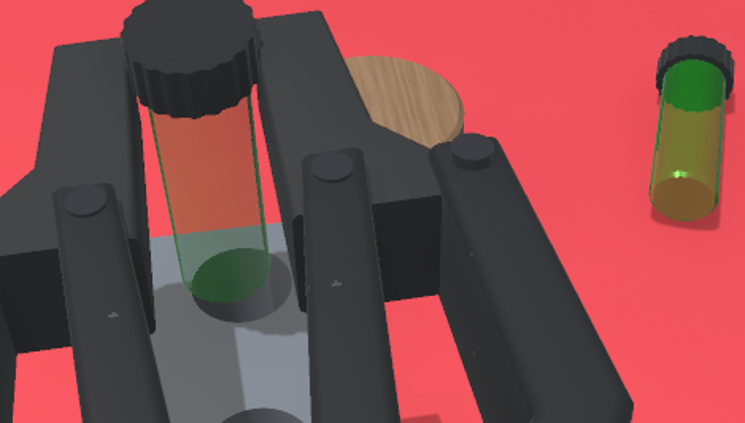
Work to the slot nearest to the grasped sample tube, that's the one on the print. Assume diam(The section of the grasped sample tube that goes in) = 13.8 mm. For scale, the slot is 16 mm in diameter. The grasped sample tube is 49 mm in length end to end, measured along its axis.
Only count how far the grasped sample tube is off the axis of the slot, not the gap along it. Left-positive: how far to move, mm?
-2 mm
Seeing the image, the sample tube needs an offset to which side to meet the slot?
The right
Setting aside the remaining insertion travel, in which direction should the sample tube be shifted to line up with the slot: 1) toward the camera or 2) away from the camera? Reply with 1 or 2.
2
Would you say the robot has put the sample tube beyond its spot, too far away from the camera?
No
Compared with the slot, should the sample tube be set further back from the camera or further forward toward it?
Further back
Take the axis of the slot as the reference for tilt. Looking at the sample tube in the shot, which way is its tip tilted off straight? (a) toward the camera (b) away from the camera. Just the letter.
b
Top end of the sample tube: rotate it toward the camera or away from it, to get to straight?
Away
